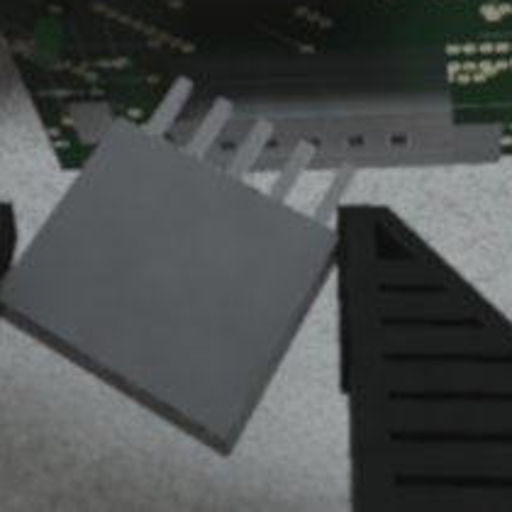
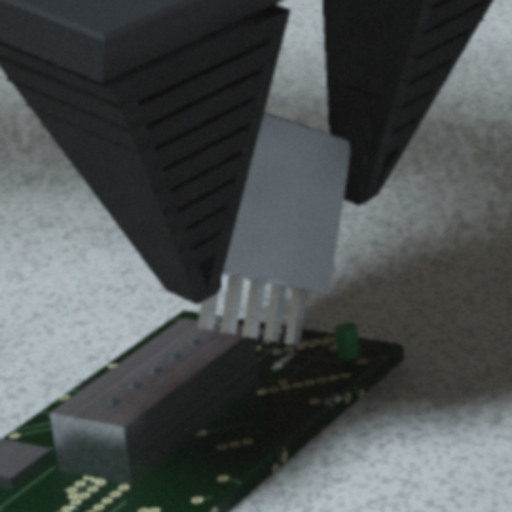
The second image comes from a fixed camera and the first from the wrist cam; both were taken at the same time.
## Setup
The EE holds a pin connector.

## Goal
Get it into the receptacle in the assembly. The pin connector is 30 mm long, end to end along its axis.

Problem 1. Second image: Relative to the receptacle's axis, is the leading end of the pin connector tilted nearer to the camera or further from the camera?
Nearer
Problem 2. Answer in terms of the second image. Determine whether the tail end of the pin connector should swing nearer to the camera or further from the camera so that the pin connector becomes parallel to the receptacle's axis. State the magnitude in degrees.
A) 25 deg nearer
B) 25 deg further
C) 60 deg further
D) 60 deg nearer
A
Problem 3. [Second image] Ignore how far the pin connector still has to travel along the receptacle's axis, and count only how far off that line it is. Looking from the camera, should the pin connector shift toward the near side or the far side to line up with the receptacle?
Far side
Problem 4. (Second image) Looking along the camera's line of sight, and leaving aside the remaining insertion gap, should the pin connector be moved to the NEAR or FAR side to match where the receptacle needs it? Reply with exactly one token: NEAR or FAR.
FAR
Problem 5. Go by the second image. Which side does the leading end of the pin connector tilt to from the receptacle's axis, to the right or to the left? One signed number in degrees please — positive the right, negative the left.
-16
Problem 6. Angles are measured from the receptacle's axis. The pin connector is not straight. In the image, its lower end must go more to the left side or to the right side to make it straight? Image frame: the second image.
right
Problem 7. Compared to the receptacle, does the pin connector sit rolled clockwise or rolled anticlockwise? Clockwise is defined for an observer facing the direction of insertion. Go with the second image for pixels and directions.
Clockwise
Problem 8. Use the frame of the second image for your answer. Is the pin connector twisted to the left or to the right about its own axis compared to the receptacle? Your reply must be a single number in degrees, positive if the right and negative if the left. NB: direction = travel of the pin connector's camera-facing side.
-5
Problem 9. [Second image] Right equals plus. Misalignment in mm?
13.7 mm
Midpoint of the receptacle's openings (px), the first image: [312, 144]
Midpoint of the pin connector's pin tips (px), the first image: [266, 124]
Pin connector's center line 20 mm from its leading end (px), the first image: [165, 284]
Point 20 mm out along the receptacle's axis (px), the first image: [313, 309]
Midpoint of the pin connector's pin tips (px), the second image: [249, 337]
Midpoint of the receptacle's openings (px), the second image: [154, 369]
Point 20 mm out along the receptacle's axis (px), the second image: [136, 239]
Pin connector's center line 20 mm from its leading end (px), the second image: [271, 194]
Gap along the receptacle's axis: 5.5 mm
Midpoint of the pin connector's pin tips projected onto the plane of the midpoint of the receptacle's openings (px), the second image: [254, 372]
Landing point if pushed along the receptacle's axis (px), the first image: [267, 80]
